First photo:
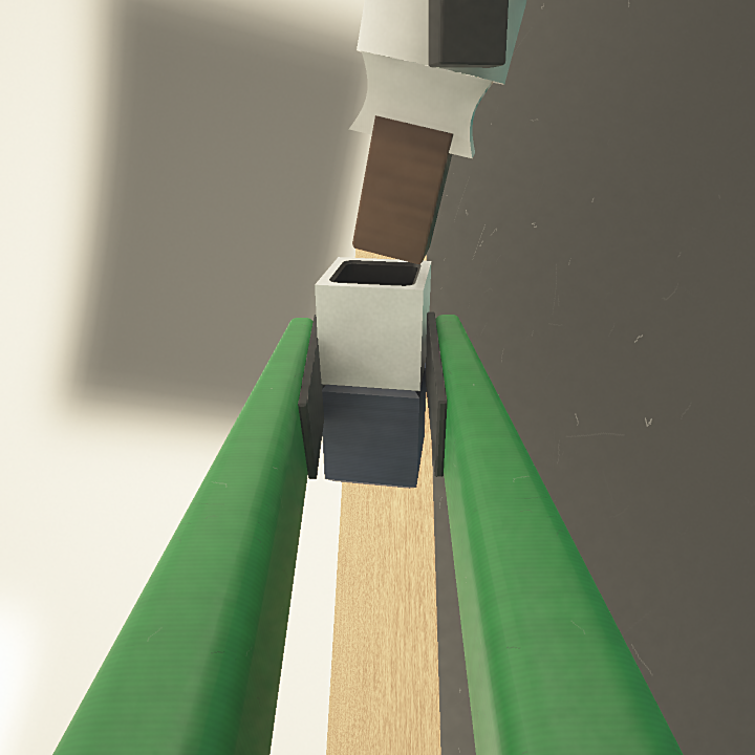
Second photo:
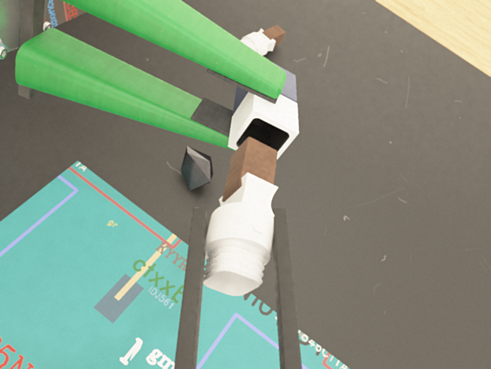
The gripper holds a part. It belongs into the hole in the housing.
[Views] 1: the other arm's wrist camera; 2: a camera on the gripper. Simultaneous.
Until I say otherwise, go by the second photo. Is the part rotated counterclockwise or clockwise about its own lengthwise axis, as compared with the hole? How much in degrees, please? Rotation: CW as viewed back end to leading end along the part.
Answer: Clockwise, 2 deg
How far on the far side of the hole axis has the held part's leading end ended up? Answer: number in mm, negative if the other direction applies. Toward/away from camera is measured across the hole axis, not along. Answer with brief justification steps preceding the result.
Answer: The second photo: leading end at [254, 152], hole at [262, 140]
The first photo: leading end at [392, 248], hole at [377, 272]
Let g be the gap along the axis, d the offset away from the second photo's camera, and s the offset to the right in the second photo
s ≈ -2.7 mm
In the second photo it looks 4.8 mm out along the axis: 0.61 g + 0.79 d + 0.01 s = 4.8
In the first photo it looks 4.4 mm out along the axis: 0.96 g + 0.09 d + 0.26 s = 4.4
Solving: g = 5.1 mm, d = 2.2 mm
So: 2.2
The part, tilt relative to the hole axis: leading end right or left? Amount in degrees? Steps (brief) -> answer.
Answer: Leading end at [254, 152]
50 mm back along its center line: [232, 272]
If it were straight, that would be at [247, 259]
The difference has a component of 14.4 px left
At about 3.26 px/mm, that's 14.4 / 3.26 = 4.4 mm
Its back end leans asin(4.4 / 50) = 5° that way, so its leading end points right
So: Right, 5 deg
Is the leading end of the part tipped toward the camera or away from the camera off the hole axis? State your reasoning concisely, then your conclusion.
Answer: Leading end at [254, 152]
50 mm back along its center line: [232, 272]
If it were straight, that would be at [247, 259]
The difference has a component of 16.9 px away from the camera
At about 1.92 px/mm, that's 16.9 / 1.92 = 8.8 mm
Its back end leans asin(8.8 / 50) = 10° that way, so its leading end points toward the camera
So: Toward
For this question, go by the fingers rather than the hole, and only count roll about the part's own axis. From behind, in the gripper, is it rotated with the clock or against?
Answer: with
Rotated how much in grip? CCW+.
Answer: -29°
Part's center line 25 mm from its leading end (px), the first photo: [422, 107]
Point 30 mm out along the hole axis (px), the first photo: [376, 104]
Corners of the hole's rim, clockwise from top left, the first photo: [347, 260], [418, 263], [411, 285], [330, 281]
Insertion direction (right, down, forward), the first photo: [0.00, 0.90, 0.43]
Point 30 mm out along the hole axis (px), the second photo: [259, 194]
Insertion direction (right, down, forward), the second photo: [0.06, -0.69, 0.72]
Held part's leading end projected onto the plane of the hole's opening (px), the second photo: [255, 144]
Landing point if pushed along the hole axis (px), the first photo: [391, 274]
